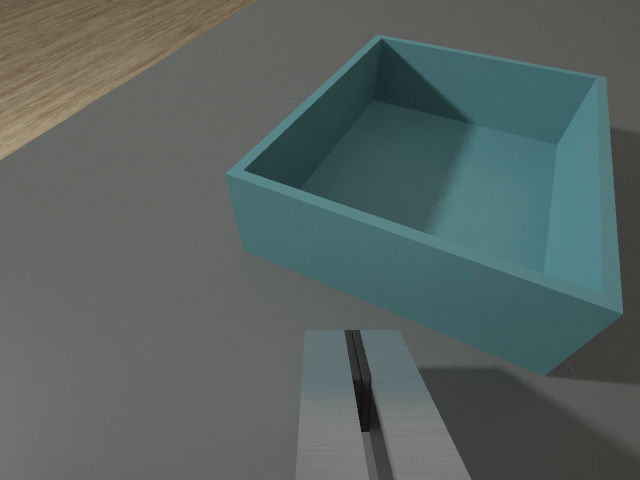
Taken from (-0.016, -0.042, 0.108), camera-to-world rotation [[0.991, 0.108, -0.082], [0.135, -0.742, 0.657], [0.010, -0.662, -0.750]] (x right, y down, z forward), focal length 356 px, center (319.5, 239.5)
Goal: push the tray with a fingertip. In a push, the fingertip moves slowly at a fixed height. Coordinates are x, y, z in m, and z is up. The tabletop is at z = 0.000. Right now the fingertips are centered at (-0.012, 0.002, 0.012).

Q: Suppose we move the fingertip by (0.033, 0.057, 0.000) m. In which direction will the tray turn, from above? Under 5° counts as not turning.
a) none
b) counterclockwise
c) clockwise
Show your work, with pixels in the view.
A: The push goes from (351, 352) to (449, 221).
In the view, it goes mostly up.
The center of mass is at (433, 169).
The push's line passes right of the center of mass.
Pushing up, right of the center of mass, turns it counterclockwise.
Answer: b

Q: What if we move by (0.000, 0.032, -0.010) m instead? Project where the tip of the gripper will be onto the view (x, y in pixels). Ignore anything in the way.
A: (355, 281)

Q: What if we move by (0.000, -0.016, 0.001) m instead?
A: (346, 410)

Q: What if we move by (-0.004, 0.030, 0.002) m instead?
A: (346, 262)

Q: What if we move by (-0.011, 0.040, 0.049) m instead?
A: (335, 115)
